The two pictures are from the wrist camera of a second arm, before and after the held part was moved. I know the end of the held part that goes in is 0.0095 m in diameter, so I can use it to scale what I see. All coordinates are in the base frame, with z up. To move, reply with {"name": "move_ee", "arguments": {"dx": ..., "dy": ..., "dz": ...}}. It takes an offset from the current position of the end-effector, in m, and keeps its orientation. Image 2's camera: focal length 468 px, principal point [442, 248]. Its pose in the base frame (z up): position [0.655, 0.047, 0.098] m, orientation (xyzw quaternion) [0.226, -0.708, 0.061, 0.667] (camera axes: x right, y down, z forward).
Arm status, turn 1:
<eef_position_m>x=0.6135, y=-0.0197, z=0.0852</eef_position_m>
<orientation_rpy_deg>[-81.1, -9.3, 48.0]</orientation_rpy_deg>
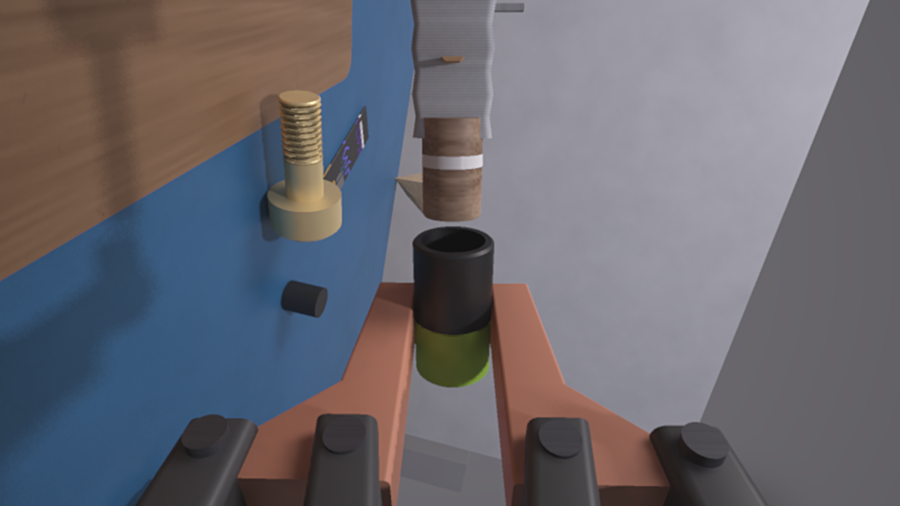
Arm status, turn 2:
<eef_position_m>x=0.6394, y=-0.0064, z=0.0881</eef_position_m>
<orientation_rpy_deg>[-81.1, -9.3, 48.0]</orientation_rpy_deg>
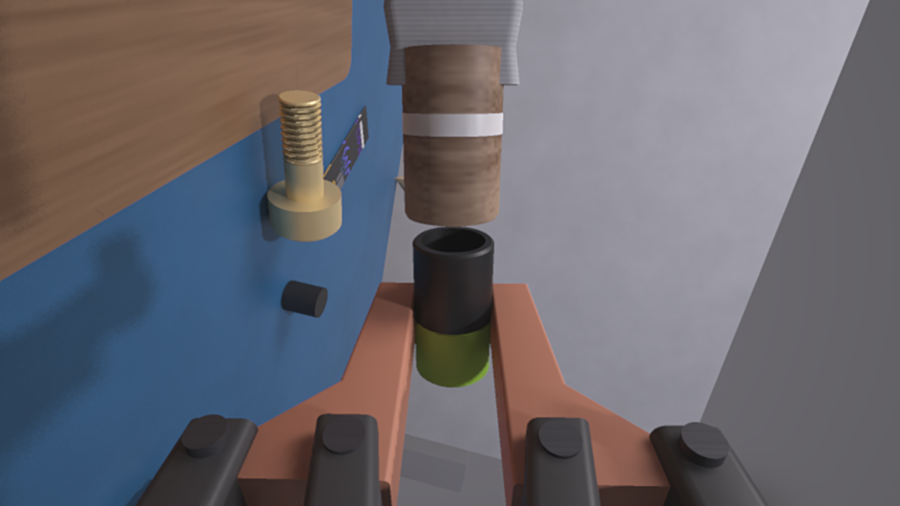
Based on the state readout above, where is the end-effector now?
x=0.6394, y=-0.0064, z=0.0881

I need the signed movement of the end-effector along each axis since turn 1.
x=0.0259, y=0.0133, z=0.0029
